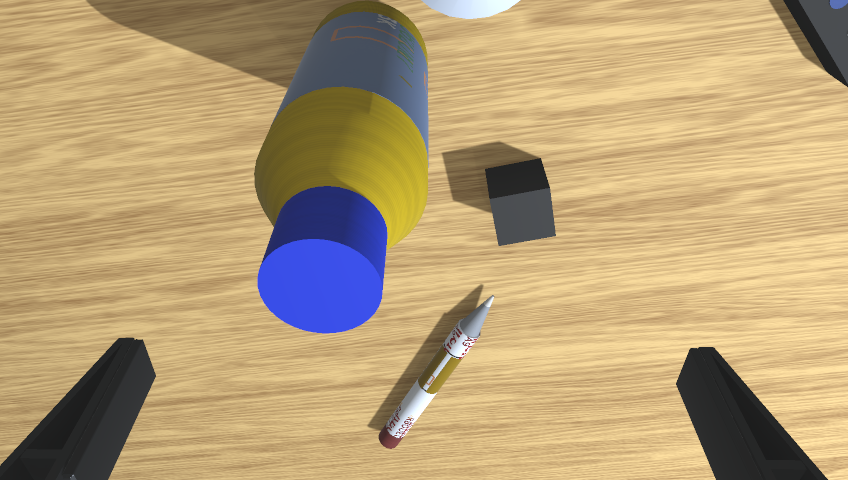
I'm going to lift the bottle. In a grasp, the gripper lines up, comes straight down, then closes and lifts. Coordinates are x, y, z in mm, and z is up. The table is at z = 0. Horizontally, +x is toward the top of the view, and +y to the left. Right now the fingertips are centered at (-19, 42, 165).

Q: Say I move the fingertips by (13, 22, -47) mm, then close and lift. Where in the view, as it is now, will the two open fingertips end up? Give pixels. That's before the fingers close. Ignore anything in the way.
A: (117, 172) and (538, 180)

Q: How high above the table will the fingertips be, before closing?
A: 118 mm

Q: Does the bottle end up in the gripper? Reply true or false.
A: false
